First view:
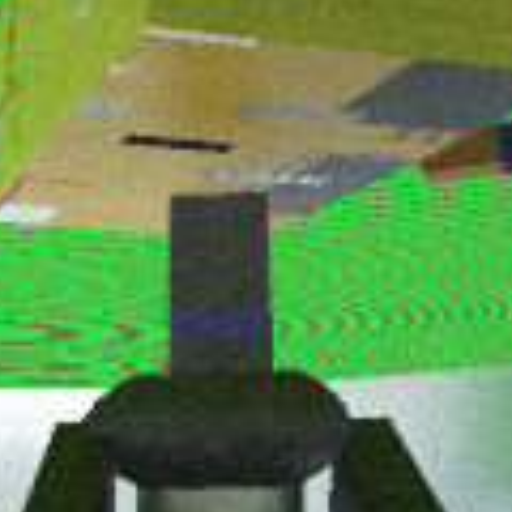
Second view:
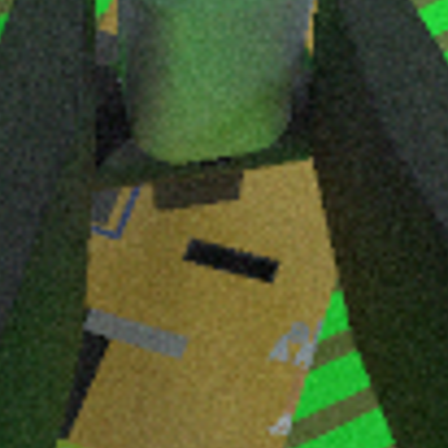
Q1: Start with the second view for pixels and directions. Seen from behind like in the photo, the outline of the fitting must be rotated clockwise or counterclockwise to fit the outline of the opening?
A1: clockwise
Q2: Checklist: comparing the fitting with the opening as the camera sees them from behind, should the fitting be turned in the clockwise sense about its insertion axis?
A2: Yes
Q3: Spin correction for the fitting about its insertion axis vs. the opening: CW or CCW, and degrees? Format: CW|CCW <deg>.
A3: CW 27.5
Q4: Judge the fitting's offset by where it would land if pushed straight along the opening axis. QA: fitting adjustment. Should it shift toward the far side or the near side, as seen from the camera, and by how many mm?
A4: Near side, 6.4 mm
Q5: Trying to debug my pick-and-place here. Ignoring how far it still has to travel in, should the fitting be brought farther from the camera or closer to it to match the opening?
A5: Closer
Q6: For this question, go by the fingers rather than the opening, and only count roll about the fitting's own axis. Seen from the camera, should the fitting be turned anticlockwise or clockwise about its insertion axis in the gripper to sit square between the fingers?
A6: Clockwise
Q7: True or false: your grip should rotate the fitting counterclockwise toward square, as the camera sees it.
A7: False
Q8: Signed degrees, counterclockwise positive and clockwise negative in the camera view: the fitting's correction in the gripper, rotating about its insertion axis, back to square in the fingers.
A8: -8.4°
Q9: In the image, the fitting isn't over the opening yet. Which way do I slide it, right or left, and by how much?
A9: Right, 4.9 mm
